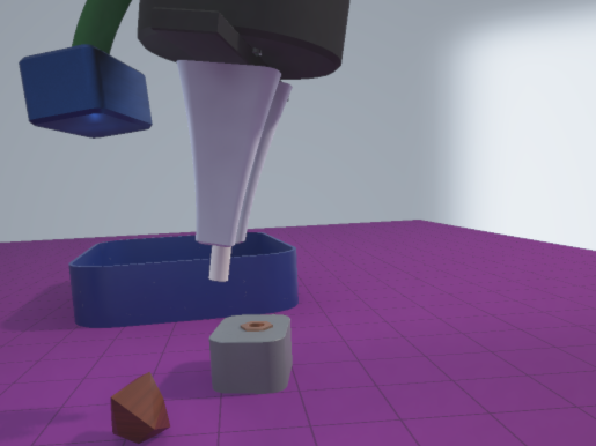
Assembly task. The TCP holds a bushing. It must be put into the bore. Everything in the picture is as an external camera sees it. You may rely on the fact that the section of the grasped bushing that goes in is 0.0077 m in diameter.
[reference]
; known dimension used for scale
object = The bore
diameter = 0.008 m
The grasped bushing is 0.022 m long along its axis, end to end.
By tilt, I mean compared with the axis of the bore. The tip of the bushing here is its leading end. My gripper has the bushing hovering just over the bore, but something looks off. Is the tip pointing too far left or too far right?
Too far left.

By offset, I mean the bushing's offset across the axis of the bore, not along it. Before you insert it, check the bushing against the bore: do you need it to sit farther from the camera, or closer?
Farther

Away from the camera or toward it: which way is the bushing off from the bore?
toward

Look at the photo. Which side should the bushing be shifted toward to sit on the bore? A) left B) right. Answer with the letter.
B
